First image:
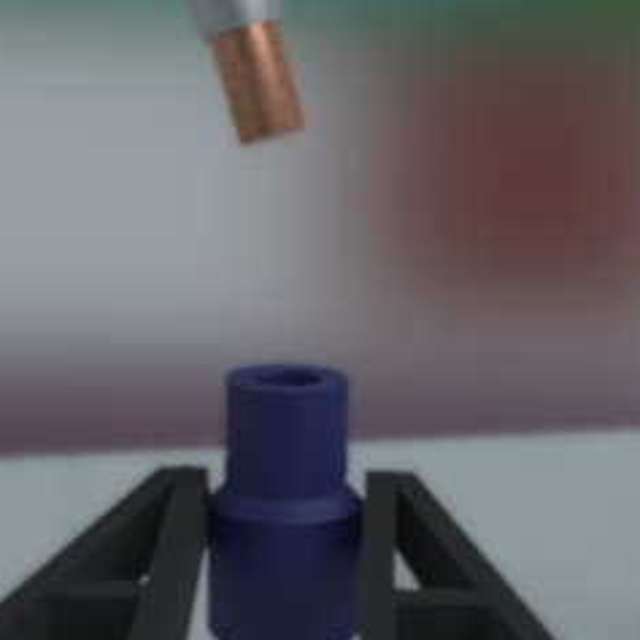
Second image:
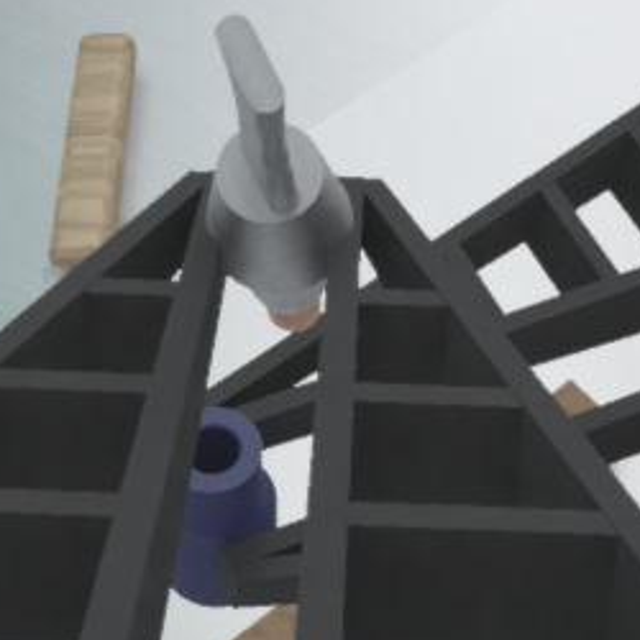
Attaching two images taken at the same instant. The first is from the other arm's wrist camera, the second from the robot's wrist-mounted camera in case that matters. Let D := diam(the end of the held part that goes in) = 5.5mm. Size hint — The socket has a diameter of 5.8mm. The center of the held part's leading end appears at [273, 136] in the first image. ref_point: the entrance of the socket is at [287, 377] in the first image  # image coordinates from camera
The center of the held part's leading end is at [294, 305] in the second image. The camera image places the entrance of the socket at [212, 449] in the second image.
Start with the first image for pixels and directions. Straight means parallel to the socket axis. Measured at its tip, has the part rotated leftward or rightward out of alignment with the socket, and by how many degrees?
Rightward, 17°
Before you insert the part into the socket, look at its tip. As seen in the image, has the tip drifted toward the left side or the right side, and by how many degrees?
The right side, 17 degrees
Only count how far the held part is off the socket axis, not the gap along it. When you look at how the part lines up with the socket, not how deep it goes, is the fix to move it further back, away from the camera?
Yes
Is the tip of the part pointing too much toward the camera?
Yes
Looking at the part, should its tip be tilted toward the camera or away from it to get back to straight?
away
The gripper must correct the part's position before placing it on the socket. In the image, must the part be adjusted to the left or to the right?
To the right
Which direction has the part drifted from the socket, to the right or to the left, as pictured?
It has drifted to the left.
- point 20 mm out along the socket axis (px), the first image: [290, 142]
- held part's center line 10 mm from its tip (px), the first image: [237, 12]
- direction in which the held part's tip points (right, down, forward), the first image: [0.28, 0.96, 0.05]
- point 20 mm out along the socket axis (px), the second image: [205, 340]
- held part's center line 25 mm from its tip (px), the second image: [280, 228]
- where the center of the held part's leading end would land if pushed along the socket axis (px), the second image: [294, 424]
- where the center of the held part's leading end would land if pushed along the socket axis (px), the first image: [270, 403]
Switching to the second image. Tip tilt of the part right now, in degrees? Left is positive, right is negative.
-3°
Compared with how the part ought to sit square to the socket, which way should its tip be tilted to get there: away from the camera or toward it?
Toward it
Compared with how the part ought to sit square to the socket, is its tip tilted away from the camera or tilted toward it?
Away from the camera
